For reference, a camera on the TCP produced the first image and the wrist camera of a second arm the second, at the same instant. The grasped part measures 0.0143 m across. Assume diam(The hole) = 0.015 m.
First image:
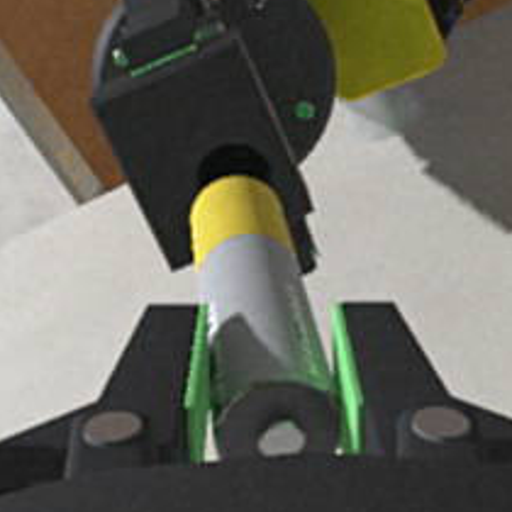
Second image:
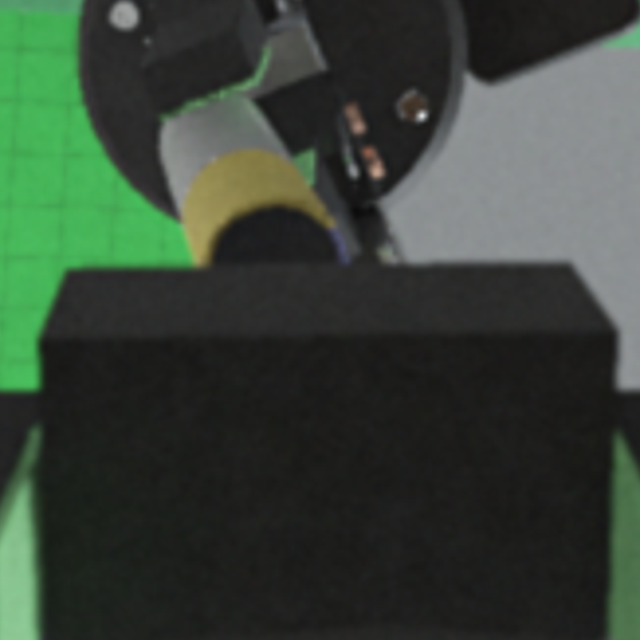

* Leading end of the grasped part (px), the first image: x=236, y=216
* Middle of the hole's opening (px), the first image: x=234, y=180
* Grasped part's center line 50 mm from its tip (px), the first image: x=280, y=434
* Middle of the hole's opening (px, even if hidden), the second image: x=237, y=406
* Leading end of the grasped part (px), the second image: x=275, y=269
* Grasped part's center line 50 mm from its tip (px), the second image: x=214, y=142
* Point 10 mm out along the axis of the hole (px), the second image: x=238, y=358
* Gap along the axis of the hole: 29 mm
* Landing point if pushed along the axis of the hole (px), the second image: x=280, y=388
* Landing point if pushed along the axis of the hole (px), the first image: x=234, y=162
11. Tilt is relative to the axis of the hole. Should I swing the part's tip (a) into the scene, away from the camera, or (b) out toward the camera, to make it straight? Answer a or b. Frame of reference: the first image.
a
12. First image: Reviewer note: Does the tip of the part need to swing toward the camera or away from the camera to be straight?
The tip needs to swing 7° away from the camera.
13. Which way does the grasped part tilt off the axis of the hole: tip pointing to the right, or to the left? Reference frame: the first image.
Left
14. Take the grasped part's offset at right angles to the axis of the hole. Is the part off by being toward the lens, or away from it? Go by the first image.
Toward the lens, 4 mm.
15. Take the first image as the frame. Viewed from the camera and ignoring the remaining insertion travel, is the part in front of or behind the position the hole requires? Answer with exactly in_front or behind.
in_front
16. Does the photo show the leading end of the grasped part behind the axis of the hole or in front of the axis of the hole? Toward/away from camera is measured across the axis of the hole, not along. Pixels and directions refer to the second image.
In front
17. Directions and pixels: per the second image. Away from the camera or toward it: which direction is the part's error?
Toward the camera.
